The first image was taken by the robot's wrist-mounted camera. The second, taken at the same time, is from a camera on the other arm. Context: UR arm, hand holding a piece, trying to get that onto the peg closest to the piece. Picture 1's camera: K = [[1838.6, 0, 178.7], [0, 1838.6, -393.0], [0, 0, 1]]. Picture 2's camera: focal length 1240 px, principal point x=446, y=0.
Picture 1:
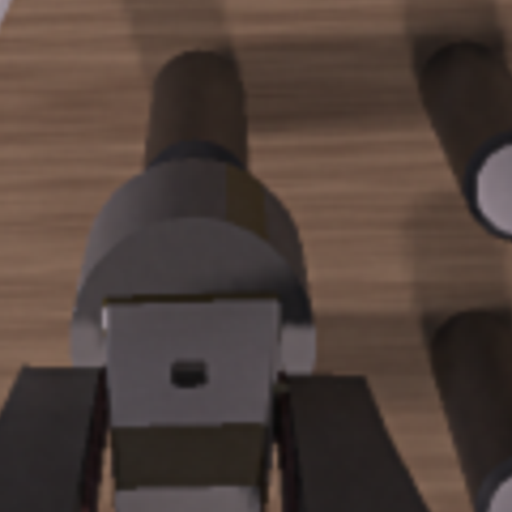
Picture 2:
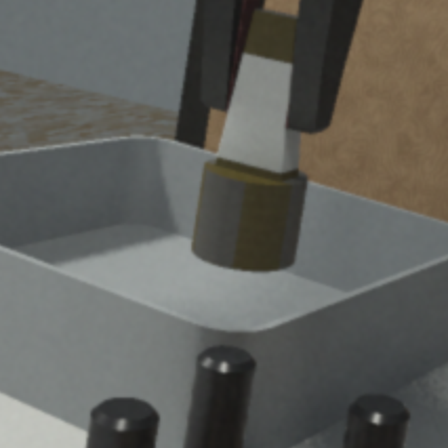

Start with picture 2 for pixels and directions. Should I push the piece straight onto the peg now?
Yes. It's lined up and straight, so push it straight on.
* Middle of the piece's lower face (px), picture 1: x=194, y=268
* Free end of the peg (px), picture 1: x=195, y=199
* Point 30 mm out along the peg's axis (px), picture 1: x=193, y=301
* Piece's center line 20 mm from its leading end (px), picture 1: x=192, y=349
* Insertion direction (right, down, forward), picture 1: [0.02, 0.01, 1.00]
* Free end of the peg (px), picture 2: x=227, y=354
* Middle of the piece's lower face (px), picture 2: x=243, y=255
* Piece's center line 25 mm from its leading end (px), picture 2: x=261, y=138
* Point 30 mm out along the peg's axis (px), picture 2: x=249, y=215
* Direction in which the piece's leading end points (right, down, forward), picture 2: [-0.16, 0.98, 0.07]
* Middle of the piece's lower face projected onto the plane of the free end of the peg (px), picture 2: x=227, y=354
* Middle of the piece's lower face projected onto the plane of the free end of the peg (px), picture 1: x=195, y=199
